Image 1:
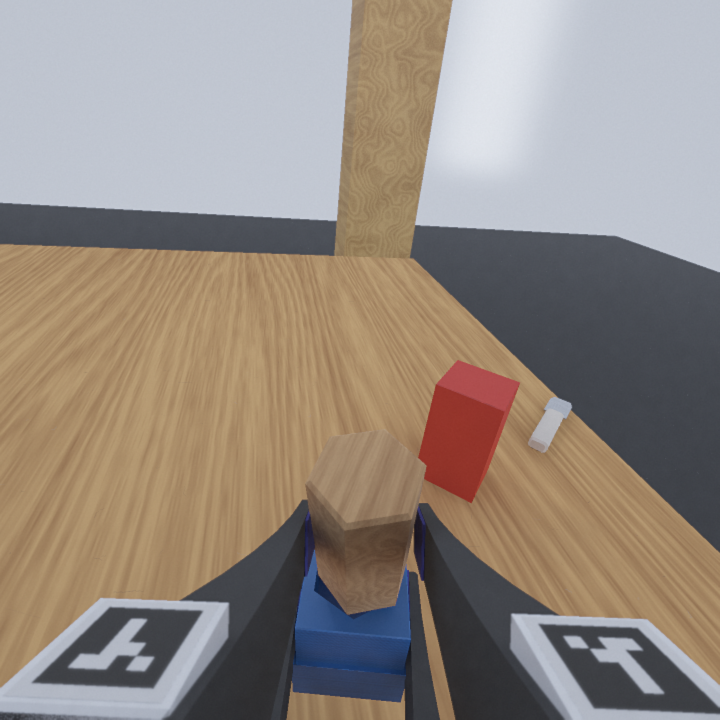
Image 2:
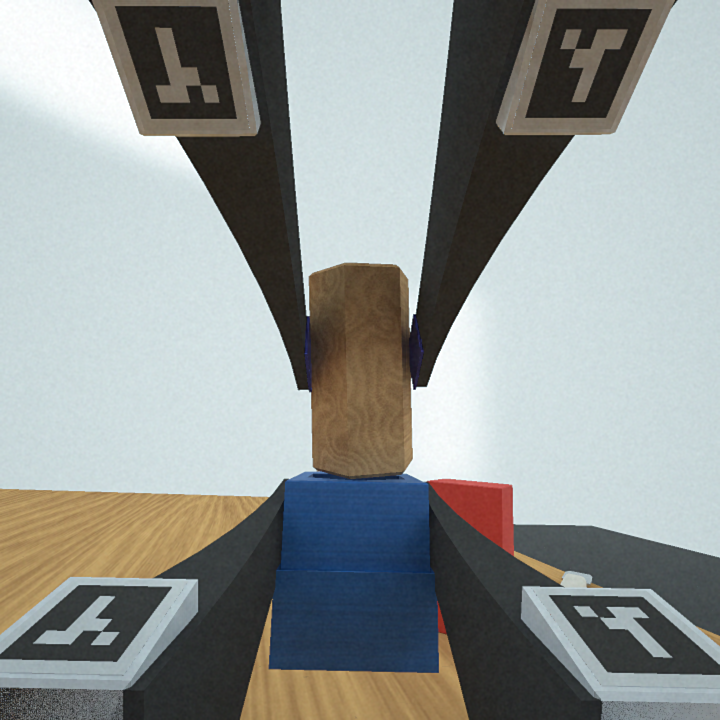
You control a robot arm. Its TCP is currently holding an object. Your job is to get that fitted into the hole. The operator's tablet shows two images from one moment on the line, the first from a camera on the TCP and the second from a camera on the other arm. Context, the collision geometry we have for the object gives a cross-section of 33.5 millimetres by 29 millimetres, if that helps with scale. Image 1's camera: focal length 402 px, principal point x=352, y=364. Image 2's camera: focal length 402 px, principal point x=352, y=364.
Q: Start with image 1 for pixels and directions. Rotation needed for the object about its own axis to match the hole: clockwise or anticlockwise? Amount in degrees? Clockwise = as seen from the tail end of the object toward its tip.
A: anticlockwise, 17°
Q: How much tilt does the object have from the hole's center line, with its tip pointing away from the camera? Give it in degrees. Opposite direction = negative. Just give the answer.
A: 11
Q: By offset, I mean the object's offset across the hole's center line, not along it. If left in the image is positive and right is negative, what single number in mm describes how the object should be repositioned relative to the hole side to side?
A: +2.6 mm
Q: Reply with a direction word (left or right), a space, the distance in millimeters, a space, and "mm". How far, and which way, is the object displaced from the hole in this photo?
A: right 2.6 mm
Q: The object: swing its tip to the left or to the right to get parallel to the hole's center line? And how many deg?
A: left, 2°
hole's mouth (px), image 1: x=356, y=571
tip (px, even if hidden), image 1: x=363, y=568
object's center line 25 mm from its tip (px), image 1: x=364, y=536
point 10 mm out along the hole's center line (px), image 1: x=357, y=555
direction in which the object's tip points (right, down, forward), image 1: [0.00, 0.75, 0.66]
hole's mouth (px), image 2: x=356, y=476
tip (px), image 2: x=364, y=466
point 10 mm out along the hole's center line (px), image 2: x=356, y=444
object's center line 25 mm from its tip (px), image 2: x=362, y=388
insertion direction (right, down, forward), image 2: [-0.02, 0.98, -0.20]
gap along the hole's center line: 3.0 mm
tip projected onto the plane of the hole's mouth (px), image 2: x=364, y=476
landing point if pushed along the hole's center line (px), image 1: x=362, y=573
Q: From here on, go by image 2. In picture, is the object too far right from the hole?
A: Yes
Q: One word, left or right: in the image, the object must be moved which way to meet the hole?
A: left
